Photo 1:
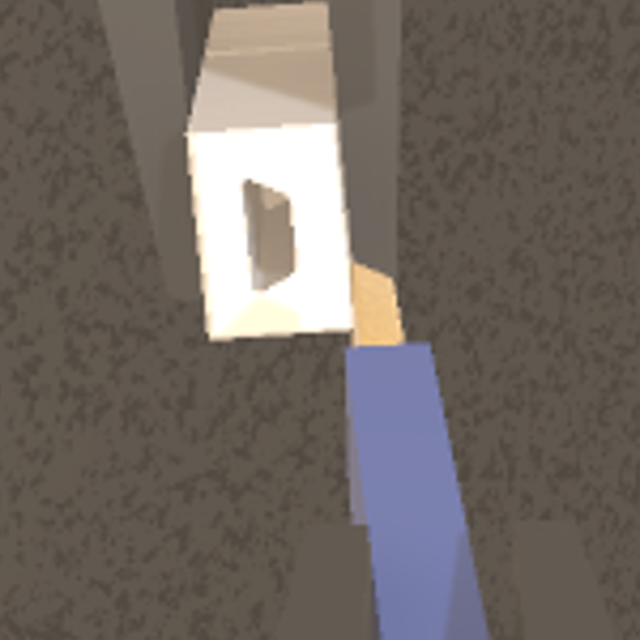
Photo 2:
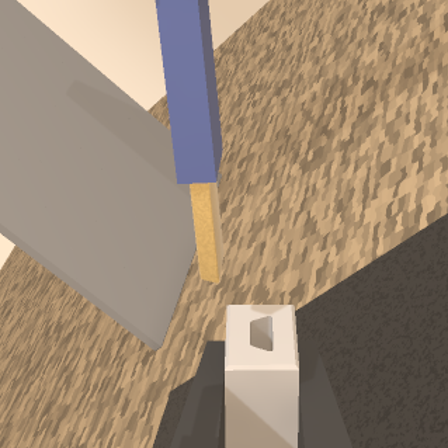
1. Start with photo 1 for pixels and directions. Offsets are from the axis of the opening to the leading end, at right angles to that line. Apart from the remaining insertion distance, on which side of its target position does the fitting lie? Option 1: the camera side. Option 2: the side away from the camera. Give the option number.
2

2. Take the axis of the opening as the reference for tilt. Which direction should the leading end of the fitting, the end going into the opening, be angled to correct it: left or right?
right

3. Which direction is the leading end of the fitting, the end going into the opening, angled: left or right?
left

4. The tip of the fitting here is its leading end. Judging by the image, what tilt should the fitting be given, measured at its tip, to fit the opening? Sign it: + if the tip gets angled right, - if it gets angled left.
4°

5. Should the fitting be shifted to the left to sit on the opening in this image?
Yes

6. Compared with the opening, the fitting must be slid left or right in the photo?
Left
